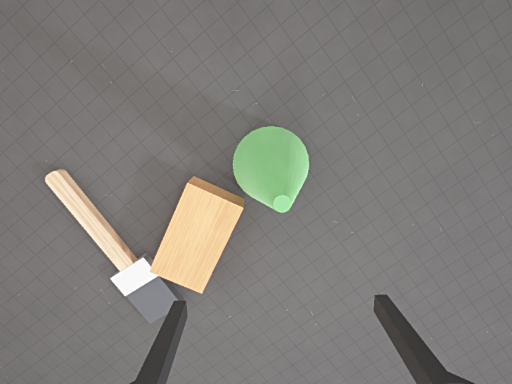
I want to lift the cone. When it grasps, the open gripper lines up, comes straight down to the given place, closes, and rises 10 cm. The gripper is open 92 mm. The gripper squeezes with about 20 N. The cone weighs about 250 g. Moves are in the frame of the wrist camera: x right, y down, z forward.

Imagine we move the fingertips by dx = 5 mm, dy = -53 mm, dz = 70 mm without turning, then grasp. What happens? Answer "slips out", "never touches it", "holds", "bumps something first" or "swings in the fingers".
holds

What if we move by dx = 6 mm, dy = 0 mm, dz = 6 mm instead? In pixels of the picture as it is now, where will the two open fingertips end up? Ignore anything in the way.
(200, 304) and (380, 299)

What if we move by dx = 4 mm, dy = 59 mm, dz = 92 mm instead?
(217, 341) and (335, 338)

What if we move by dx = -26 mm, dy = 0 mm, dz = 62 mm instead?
(168, 275) and (303, 271)

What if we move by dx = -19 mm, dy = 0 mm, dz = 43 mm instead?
(171, 283) and (318, 279)

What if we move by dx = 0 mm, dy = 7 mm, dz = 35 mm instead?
(199, 299) and (352, 295)

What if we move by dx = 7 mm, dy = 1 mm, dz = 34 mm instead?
(210, 290) and (364, 285)

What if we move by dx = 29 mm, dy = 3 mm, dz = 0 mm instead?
(246, 314) and (433, 308)
